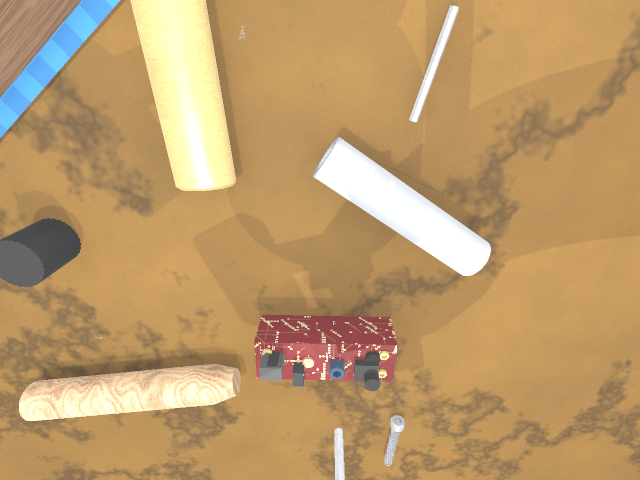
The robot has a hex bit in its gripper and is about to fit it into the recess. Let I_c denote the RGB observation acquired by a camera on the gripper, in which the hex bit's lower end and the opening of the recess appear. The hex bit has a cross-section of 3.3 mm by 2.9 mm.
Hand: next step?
Twist the hex bit 15° clockwise, as seen from its tail end. Then push it straight in.
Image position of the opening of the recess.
[337, 374]
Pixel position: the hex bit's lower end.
[338, 430]
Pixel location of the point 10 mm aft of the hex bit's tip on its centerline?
[339, 457]
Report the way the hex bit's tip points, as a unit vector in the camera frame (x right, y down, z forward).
[0.00, -0.41, 0.91]
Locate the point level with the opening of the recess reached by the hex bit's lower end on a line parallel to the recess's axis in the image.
[337, 374]
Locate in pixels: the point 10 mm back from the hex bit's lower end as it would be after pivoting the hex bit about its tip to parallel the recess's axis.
[339, 457]
